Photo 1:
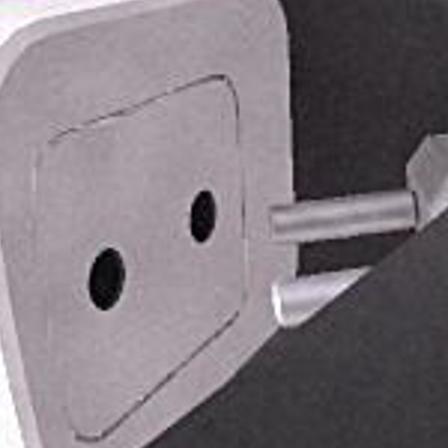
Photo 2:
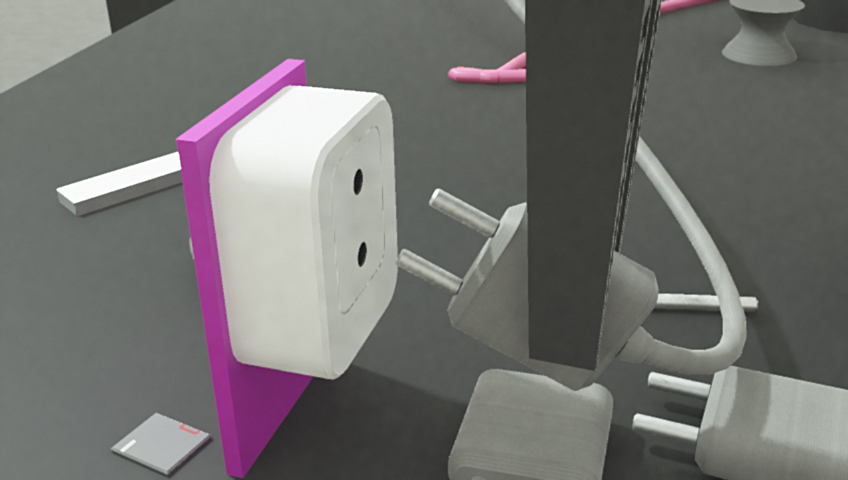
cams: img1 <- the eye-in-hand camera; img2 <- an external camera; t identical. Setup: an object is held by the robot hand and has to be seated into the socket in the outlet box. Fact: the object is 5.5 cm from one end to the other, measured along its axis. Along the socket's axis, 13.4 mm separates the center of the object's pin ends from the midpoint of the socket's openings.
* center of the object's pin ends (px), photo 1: x=272, y=261
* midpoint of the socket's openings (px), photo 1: x=158, y=245
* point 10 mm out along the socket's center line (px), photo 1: x=240, y=260
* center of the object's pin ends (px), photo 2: x=415, y=226
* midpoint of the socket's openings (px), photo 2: x=360, y=218
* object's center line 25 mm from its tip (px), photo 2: x=510, y=277
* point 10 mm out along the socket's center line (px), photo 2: x=400, y=224
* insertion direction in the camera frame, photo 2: [-0.95, -0.13, 0.27]
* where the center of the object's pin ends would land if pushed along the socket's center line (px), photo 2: x=360, y=219
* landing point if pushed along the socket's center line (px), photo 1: x=160, y=241

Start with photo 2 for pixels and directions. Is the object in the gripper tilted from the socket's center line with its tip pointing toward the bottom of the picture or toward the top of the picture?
up

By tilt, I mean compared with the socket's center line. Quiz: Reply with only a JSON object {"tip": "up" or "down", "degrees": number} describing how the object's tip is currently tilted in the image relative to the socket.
{"tip": "up", "degrees": 21}

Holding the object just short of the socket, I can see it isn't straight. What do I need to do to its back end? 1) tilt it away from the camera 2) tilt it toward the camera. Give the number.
2

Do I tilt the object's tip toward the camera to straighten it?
No.

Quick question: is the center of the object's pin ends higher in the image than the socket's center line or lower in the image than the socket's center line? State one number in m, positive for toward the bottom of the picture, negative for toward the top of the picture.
0.0002

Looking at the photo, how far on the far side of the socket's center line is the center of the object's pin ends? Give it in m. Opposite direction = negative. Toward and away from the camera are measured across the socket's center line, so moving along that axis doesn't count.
0.0004
